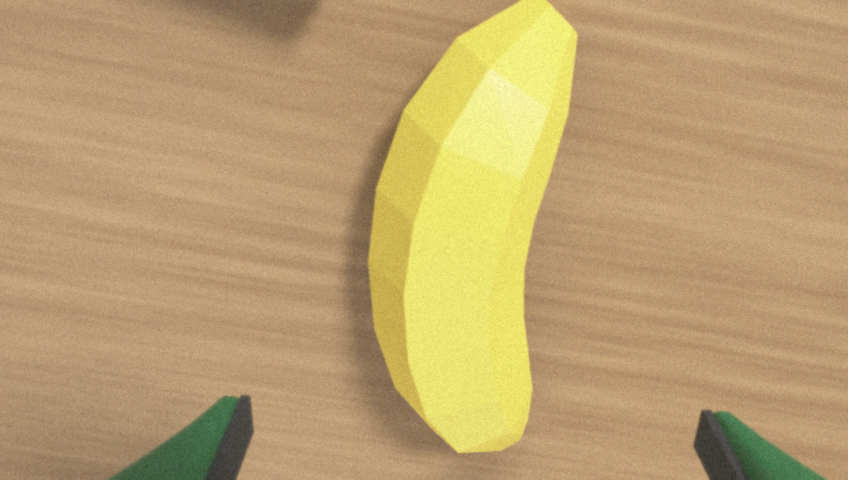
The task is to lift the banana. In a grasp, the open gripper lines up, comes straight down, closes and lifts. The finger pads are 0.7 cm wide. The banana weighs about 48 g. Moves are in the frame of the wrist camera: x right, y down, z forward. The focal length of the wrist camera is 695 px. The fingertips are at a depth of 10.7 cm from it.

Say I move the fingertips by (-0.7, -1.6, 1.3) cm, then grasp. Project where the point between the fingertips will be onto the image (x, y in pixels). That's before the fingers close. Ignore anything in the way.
(429, 308)

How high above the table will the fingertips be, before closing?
3.7 cm

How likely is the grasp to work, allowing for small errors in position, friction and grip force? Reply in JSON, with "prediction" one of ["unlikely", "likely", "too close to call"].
{"prediction": "unlikely"}

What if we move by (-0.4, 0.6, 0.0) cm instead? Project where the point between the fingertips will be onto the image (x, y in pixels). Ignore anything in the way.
(450, 461)

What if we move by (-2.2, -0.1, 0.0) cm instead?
(331, 415)

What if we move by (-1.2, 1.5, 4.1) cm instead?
(404, 441)
